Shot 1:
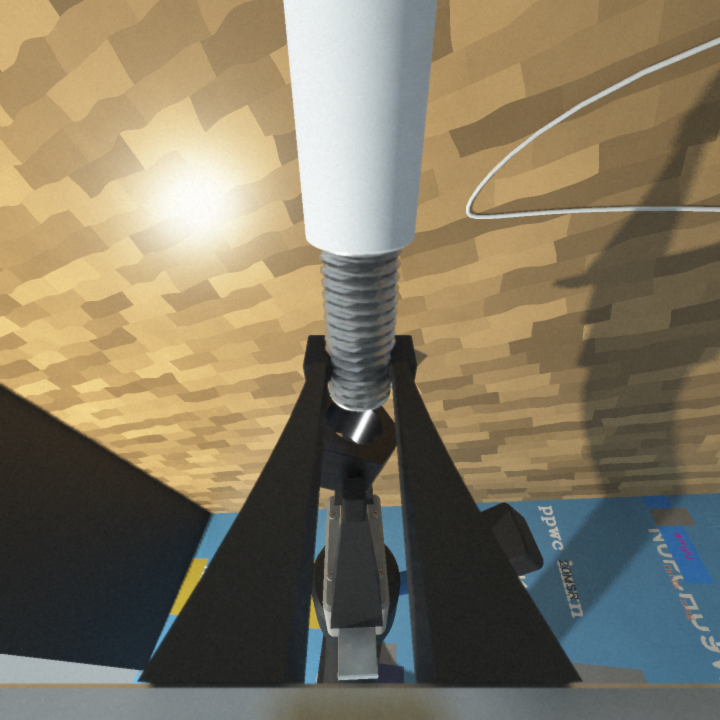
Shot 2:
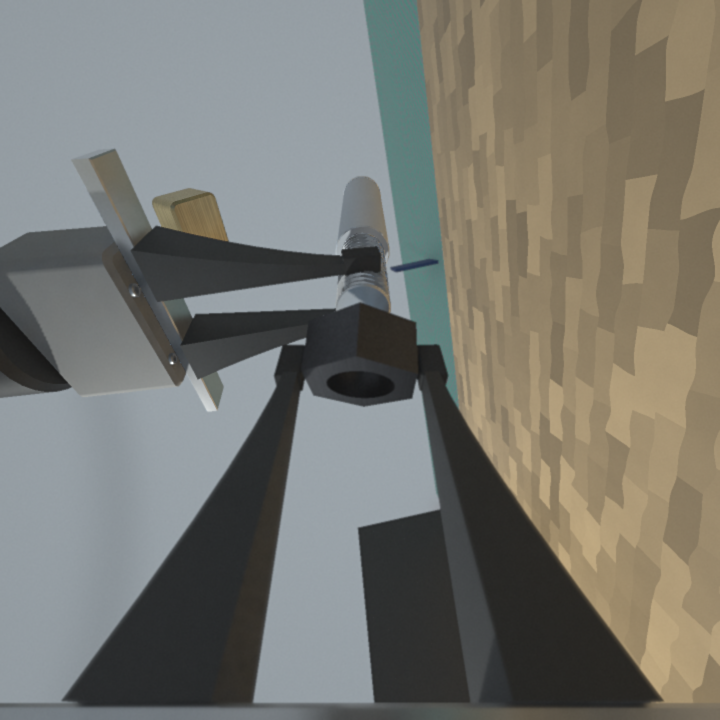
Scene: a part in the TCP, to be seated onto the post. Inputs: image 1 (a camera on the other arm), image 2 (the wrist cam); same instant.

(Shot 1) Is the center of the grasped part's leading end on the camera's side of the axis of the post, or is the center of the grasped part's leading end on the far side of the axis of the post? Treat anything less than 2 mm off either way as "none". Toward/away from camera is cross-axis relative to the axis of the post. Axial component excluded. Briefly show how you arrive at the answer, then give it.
Shot 1: leading end at (355, 420), post at (360, 390)
Shot 2: leading end at (363, 337), post at (363, 309)
Let g be the gap along the axis, d the offset away from shot 1's camera, and s the offset to the right in shot 1
s ≈ -2.1 mm
In shot 1 it looks 12.2 mm out along the axis: 0.75 g - 0.66 d - 0.01 s = 12.2
In shot 2 it looks -0.1 mm across the axis (right is positive): 1.0 d - 0.01 s = -0.1
Solving: g = 16.1 mm, d = -0.1 mm
=> none
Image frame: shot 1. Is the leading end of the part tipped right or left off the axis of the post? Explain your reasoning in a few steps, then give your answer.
Leading end at (355, 420)
20 mm back along its center line: (339, 452)
If it were straight, that would be at (355, 452)
The difference has a component of 16.1 px left
At about 2.26 px/mm, that's 16.1 / 2.26 = 7.1 mm
Its back end leans asin(7.1 / 20) = 21° that way, so its leading end points right
=> right
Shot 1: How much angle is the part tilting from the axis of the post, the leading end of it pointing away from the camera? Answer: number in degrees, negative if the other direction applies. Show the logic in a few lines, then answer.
Leading end at (355, 420)
20 mm back along its center line: (339, 452)
If it were straight, that would be at (355, 452)
The difference has a component of 2.5 px towards the camera
At about 1.85 px/mm, that's 2.5 / 1.85 = 1.4 mm
Its back end leans asin(1.4 / 20) = 4° that way, so its leading end points away from the camera
=> +4
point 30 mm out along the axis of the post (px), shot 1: (360, 442)
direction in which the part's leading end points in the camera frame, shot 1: [0.36, -0.79, -0.49]
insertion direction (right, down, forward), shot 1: [0.00, -0.81, -0.59]
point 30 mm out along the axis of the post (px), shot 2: (363, 356)
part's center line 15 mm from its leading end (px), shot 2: (361, 372)
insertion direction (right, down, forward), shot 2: [0.00, -0.66, 0.75]
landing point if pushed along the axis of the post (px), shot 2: (363, 313)
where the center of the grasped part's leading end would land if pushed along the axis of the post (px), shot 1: (354, 391)
